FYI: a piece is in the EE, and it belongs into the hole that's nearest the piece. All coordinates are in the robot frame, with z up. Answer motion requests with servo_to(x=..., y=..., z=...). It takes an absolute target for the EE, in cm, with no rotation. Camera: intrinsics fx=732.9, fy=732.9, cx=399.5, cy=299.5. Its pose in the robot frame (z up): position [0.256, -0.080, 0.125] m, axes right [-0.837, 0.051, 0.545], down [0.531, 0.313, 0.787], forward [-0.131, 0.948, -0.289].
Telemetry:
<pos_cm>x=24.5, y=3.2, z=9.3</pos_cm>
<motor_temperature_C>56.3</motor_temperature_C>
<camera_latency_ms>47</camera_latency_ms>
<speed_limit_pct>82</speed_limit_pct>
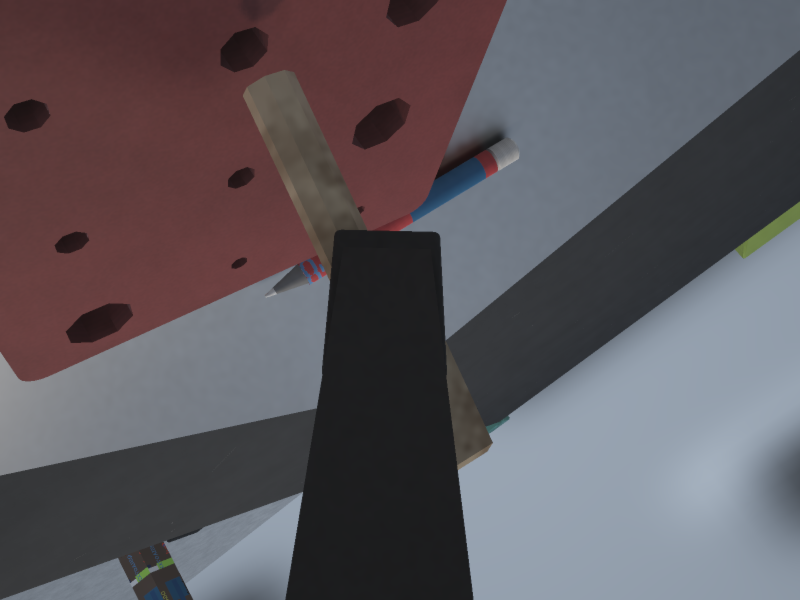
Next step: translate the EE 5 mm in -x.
servo_to(x=24.0, y=3.2, z=9.3)

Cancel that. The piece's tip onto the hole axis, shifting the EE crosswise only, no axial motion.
servo_to(x=24.5, y=3.3, z=9.3)
